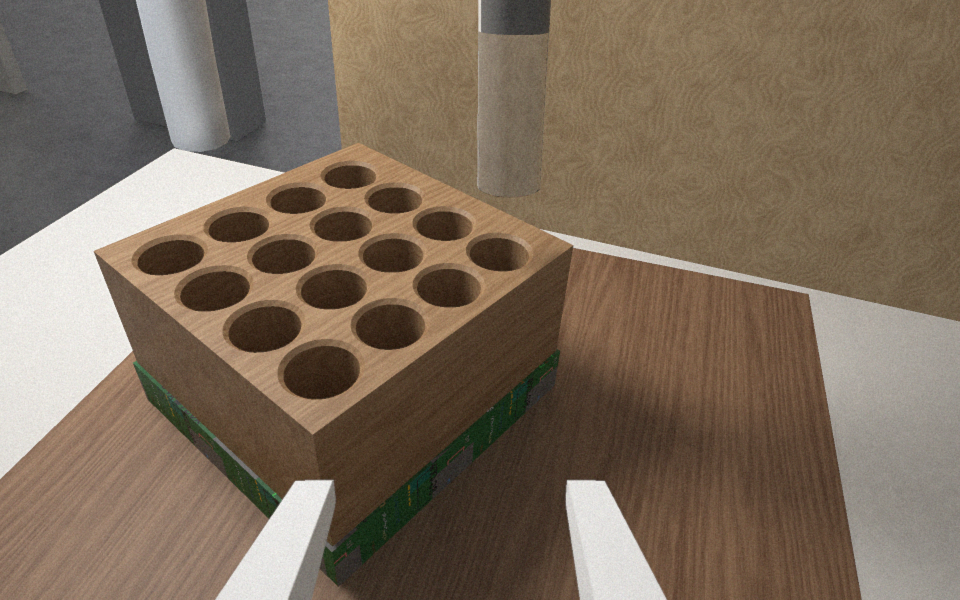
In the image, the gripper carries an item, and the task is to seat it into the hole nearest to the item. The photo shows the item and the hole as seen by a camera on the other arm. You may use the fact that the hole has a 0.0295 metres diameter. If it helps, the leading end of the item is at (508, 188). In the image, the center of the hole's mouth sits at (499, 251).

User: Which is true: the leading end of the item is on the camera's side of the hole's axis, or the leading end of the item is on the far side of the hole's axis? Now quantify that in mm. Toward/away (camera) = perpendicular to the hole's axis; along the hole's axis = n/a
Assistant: camera's side, 4 mm
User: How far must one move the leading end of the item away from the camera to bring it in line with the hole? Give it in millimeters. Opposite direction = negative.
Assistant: 4
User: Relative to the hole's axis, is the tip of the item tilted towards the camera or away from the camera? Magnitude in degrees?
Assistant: towards, 11°
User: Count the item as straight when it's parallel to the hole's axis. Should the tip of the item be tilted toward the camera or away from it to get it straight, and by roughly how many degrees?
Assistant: Away from the camera, 11°
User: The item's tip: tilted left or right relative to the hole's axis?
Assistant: right
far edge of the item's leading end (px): (509, 179)
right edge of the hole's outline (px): (529, 253)
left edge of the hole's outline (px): (469, 248)
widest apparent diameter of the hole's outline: 60 px
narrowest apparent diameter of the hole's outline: 34 px
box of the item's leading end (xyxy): [480, 179, 537, 197]
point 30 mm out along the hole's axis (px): (503, 198)
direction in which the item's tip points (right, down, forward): [-0.01, 0.88, 0.47]
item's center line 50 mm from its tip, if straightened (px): (518, 79)
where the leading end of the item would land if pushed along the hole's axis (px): (503, 256)
